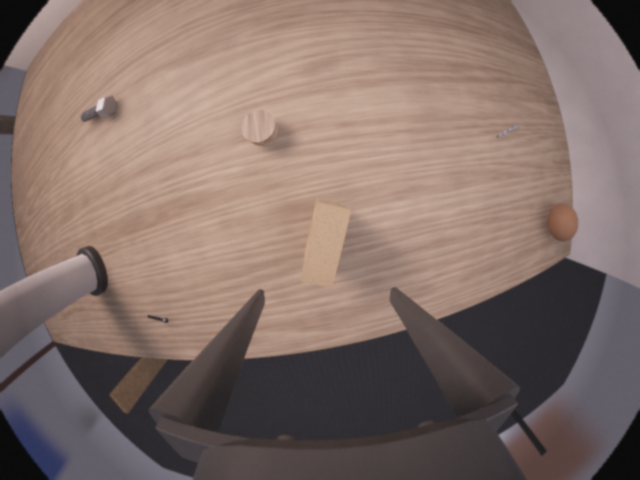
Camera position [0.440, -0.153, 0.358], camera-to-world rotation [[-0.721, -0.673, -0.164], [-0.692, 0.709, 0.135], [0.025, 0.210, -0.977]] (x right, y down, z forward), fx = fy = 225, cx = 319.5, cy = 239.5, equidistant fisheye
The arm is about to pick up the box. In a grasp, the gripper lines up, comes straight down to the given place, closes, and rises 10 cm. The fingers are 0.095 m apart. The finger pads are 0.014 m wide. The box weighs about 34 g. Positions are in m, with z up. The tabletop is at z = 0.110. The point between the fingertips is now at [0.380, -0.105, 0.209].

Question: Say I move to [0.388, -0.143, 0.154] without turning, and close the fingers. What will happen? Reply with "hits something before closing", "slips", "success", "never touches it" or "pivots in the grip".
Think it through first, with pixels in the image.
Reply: Open fingertips: [296, 238] and [394, 237]
Their height above the table: 0.044 m
Way in: clear.
The fingers overlap it by 0.041 m from their tips.
Width at the pads: 0.041 m
Once gripped, the pads press on it head-on.
Weight: about 34 g
Center of mass: [323, 236], 0.002 m horizontally from the middle of where it's gripped
The pads can hold that.
Answer: success
